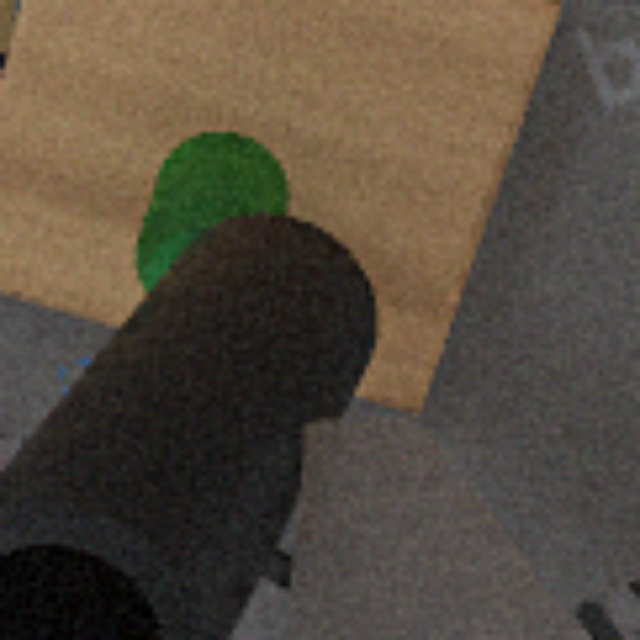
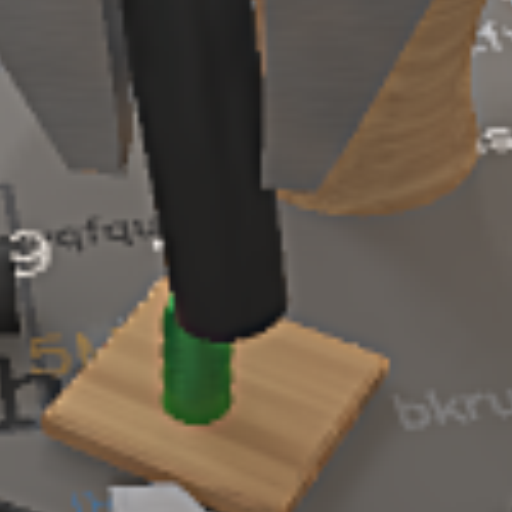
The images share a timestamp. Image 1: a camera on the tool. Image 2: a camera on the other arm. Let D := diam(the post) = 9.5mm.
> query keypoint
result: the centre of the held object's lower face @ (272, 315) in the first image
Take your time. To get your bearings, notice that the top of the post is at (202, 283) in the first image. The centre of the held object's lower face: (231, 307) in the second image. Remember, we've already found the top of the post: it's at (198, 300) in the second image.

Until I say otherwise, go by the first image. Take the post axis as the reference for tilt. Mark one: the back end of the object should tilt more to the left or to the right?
right
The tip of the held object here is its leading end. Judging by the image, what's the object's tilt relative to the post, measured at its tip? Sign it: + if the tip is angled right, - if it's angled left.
9.1°
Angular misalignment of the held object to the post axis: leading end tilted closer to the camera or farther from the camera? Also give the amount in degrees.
Farther, 0.6 degrees
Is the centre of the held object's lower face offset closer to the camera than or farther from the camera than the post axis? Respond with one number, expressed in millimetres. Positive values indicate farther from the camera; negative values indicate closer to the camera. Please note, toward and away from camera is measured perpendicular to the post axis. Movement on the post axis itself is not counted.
+1
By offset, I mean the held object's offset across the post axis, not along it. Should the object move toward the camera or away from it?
toward
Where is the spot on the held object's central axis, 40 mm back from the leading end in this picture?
(99, 579)
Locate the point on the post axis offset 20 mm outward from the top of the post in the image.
(173, 408)
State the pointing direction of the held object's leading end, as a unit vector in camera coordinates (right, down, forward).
[0.08, -0.36, 0.93]
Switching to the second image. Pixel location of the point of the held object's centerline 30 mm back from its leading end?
(198, 90)
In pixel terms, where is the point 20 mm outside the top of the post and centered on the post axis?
(199, 169)
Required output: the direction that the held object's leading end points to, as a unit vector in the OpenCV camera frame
[0.19, 0.70, 0.69]
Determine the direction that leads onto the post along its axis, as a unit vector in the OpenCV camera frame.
[0.05, 0.65, 0.76]
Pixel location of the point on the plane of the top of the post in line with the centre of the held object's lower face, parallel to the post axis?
(230, 314)
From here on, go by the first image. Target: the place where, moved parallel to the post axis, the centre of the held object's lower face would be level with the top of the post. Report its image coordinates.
(273, 308)
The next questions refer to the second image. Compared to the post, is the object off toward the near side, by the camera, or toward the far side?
Toward the near side, 3 mm.
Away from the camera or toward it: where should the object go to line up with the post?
Away from it
